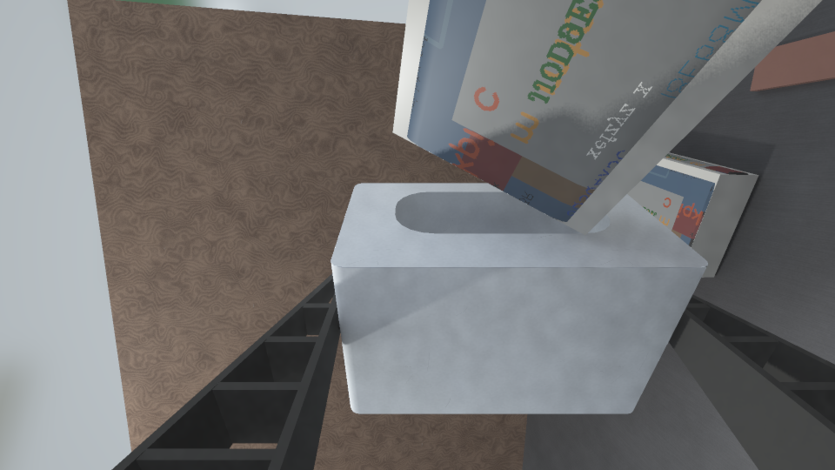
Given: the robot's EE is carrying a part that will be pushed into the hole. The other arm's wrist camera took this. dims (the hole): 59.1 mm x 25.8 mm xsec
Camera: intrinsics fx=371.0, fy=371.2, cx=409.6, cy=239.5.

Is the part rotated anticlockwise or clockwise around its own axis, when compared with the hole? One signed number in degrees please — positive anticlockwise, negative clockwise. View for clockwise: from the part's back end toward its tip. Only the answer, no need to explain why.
-29.2

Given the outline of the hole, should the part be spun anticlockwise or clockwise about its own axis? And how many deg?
anticlockwise, 29.2 degrees

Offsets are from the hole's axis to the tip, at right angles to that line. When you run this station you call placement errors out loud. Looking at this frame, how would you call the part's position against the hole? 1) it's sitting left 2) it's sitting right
1

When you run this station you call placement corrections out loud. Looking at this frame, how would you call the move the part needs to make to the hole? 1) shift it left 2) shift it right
2

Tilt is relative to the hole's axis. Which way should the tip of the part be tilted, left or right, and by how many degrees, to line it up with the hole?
Right, 13.9 degrees

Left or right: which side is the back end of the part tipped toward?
Right

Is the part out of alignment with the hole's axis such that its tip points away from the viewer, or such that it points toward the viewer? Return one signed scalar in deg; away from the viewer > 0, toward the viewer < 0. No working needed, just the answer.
24.6

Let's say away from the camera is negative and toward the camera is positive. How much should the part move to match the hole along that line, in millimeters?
+3 mm

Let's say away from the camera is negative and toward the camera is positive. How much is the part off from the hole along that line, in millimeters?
-3 mm

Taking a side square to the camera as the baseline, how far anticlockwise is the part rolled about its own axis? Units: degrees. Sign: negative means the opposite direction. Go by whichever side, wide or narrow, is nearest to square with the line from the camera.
-6.0

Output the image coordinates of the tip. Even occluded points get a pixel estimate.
[498, 156]

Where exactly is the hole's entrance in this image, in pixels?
[499, 210]

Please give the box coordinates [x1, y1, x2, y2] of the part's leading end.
[403, 101, 597, 221]

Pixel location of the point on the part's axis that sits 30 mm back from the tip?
[548, 50]

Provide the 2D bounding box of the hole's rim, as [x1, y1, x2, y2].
[395, 191, 610, 233]

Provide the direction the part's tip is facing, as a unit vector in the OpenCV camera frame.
[-0.13, 0.52, 0.85]

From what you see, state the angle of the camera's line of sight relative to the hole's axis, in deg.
63.8 degrees

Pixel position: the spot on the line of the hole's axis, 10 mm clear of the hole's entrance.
[503, 177]

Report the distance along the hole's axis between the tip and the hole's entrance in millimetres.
15 mm

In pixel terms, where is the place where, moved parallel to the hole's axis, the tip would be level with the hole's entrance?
[492, 205]

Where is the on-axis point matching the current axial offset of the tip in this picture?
[506, 159]
